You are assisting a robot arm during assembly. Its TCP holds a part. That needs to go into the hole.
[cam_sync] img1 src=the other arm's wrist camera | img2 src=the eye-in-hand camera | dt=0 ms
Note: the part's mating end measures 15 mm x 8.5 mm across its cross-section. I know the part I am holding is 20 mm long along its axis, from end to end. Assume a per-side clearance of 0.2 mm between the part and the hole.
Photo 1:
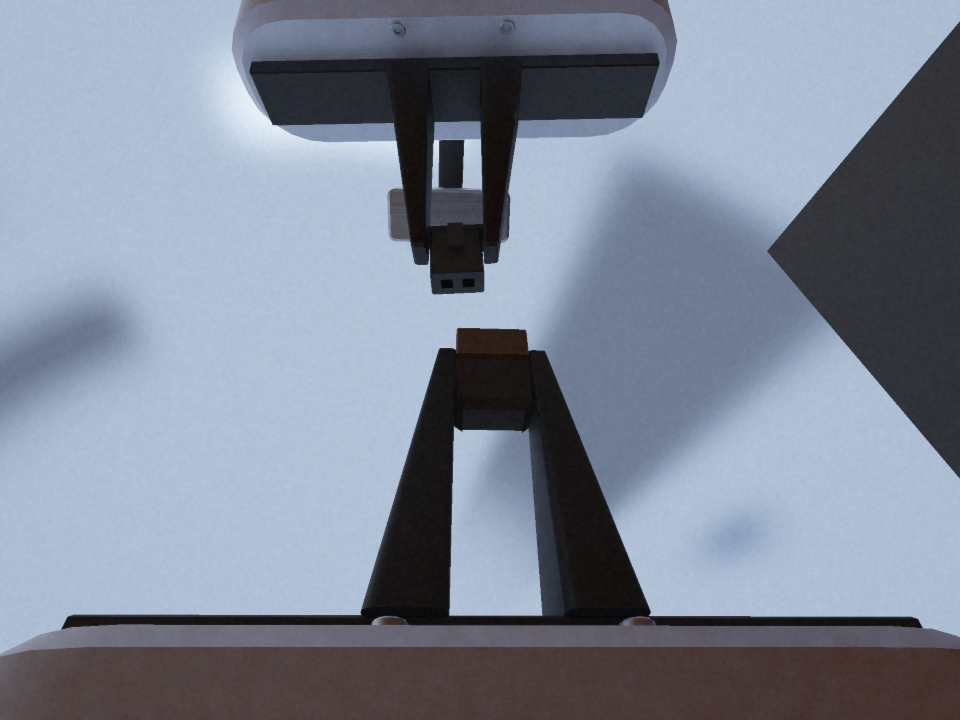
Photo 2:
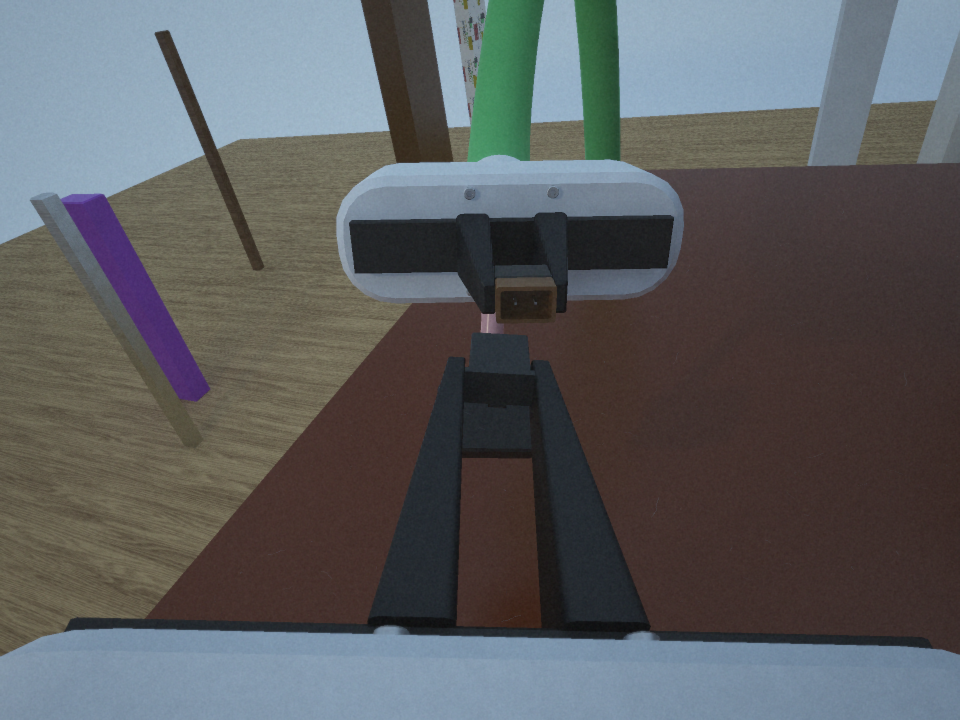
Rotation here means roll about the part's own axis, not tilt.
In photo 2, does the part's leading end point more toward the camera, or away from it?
away
